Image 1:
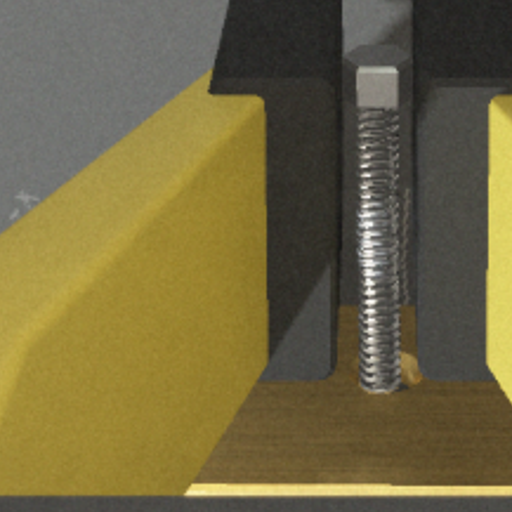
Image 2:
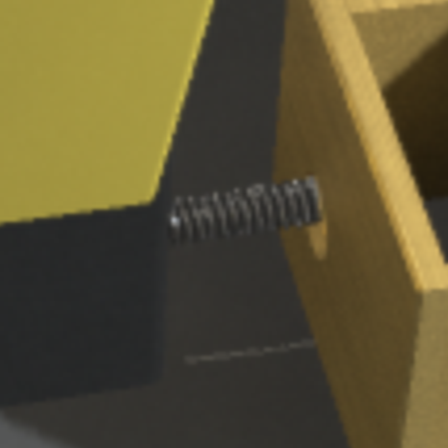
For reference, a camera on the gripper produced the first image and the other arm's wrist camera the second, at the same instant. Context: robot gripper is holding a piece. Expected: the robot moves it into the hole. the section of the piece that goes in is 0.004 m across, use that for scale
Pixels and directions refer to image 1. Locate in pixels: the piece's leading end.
x=379, y=383
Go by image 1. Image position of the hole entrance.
x=385, y=371
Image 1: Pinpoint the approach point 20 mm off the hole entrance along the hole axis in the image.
x=386, y=171
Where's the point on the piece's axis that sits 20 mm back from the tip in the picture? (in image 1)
x=378, y=179
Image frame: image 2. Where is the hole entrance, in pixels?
x=315, y=215
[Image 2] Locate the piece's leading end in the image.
x=316, y=199
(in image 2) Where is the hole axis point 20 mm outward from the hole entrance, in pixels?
x=66, y=251
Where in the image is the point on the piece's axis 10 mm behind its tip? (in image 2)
x=192, y=220
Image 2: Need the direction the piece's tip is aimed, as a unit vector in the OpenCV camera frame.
[0.97, -0.16, 0.19]
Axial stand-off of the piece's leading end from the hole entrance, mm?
0.2 mm
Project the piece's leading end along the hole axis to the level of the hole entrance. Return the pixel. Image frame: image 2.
x=319, y=199
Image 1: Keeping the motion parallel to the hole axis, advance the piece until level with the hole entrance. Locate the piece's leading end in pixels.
x=379, y=385
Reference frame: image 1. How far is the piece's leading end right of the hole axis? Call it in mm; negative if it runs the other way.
-0.6
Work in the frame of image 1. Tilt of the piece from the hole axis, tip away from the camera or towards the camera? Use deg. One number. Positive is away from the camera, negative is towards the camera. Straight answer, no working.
-1.4
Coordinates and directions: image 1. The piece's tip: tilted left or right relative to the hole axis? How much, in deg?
0.4° right
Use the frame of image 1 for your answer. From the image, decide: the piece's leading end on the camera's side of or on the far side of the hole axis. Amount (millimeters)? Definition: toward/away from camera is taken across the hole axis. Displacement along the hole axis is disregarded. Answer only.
2.5 mm to the camera's side
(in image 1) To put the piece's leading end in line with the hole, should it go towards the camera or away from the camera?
Away
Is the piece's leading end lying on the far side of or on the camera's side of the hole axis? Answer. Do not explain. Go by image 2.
Camera's side
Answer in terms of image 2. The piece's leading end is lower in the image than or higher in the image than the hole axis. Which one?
Higher
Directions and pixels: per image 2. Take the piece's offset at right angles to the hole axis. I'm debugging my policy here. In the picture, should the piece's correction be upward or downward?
Downward
